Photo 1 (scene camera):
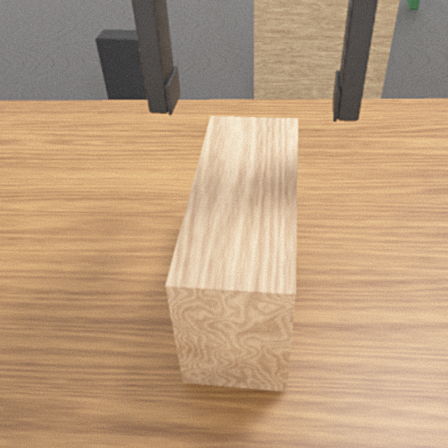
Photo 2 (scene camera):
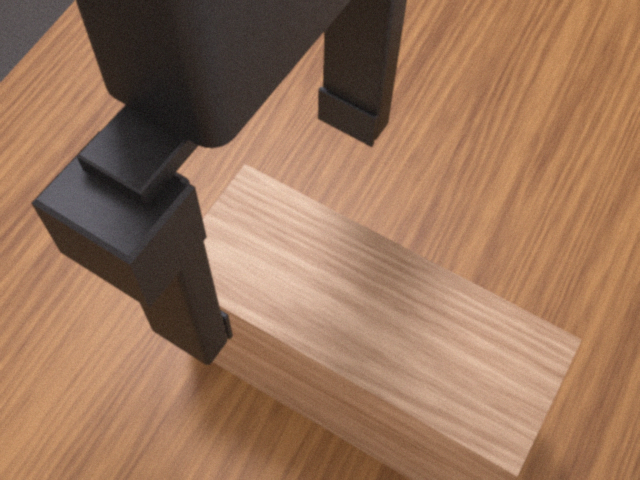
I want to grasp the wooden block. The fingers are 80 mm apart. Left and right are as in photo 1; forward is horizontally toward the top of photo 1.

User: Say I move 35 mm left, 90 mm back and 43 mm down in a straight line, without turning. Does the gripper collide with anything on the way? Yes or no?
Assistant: Yes
